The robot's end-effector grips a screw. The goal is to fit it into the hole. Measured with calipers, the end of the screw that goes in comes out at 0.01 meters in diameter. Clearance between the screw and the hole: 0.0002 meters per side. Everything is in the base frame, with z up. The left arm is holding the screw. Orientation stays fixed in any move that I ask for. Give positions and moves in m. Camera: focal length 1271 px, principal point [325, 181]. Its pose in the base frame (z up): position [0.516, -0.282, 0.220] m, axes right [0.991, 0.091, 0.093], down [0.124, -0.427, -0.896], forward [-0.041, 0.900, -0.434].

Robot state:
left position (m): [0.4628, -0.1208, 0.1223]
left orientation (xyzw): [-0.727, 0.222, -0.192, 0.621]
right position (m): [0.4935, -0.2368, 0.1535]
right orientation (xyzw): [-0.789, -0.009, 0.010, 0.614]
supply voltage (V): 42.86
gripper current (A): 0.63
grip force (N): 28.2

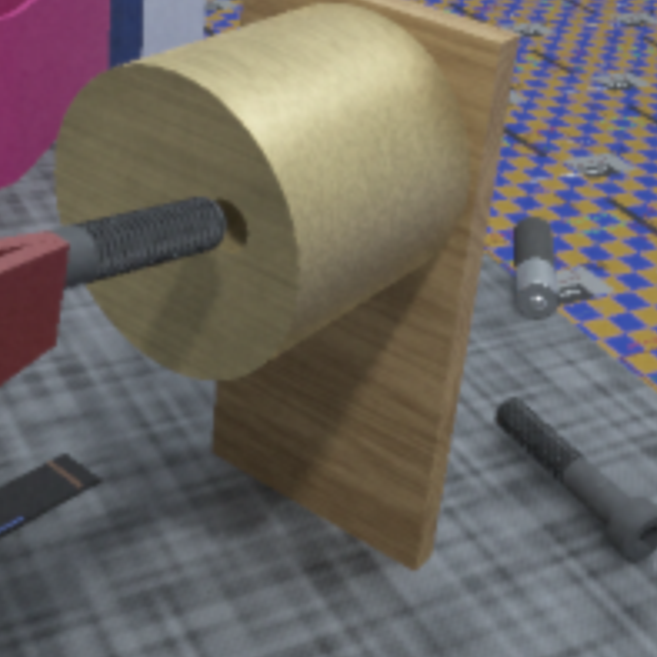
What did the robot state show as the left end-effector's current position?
[0.4628, -0.1208, 0.1223]
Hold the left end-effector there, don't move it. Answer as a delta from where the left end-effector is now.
[0.0000, 0.0000, 0.0000]
